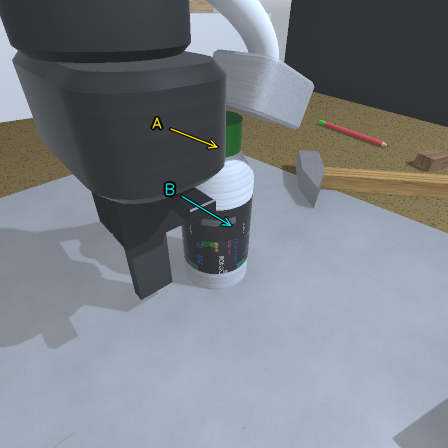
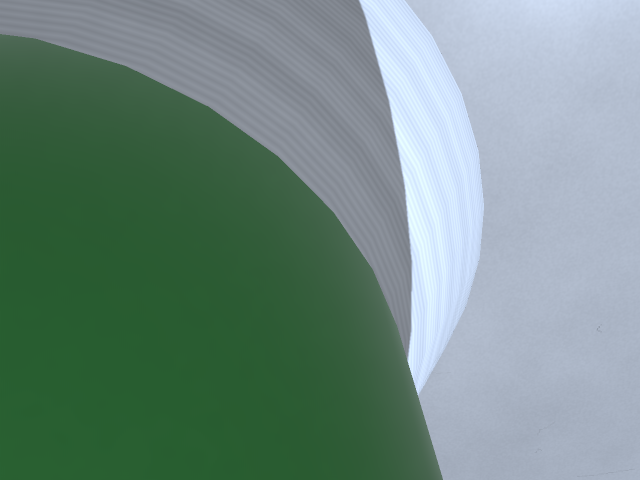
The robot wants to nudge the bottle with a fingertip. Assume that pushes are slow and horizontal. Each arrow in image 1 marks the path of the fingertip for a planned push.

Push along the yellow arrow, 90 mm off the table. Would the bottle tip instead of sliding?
Yes
